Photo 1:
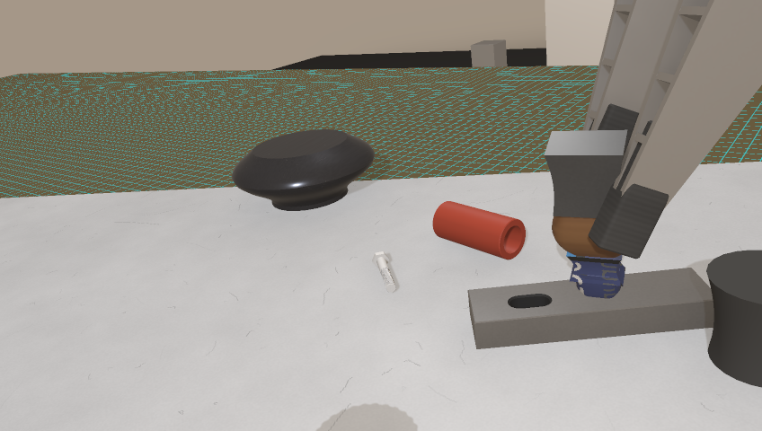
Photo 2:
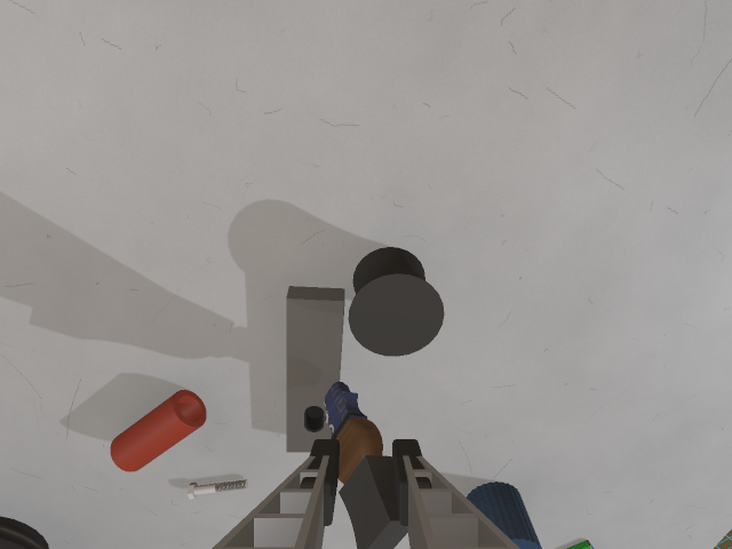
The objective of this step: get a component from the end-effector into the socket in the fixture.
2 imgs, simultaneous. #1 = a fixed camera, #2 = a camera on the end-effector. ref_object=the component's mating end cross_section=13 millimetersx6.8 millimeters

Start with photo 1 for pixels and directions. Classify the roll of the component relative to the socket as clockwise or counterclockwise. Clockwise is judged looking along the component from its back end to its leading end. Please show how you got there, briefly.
Across its leading end, its midline runs from (581, 289) to (616, 292)
Matched to the socket, that would run from (581, 294) to (615, 287)
So it's rolled about 24° clockwise
Answer: Clockwise
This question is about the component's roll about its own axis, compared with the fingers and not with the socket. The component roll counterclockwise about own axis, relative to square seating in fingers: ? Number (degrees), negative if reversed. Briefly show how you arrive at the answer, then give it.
Across its leading end, its midline runs from (581, 289) to (616, 292)
Square in the fingers, that would run from (582, 295) to (615, 285)
So it's rolled about 30° clockwise
Answer: -30
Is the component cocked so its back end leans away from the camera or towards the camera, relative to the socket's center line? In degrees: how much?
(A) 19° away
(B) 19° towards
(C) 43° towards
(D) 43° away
B
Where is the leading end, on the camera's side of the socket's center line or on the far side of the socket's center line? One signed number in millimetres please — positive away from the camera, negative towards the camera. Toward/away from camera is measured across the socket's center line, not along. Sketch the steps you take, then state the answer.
Photo 1: leading end at (598, 290), socket at (529, 300)
Photo 2: leading end at (334, 391), socket at (314, 419)
Let g be the gap along the axis, d the offset away from photo 1's camera, and s the offset to the right in photo 1
s ≈ 21.3 mm
In photo 1 it looks 2.8 mm out along the axis: 0.85 g + 0.52 d - 0.03 s = 2.8
In photo 2 it looks 7.0 mm across the axis (right is positive): -0.98 d + 0.18 s = 7.0
Solving: g = 6.0 mm, d = -3.2 mm
Answer: -3.2
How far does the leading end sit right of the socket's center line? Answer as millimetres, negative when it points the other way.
21.3
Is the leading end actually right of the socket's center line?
Yes
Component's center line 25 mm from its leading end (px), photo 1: (593, 233)
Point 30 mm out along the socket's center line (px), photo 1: (525, 217)
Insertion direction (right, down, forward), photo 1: [0.14, 0.91, 0.38]
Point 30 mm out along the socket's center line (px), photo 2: (309, 480)
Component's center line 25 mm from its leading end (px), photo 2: (354, 446)
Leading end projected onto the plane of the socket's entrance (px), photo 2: (335, 381)
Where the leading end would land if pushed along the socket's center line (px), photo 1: (598, 307)
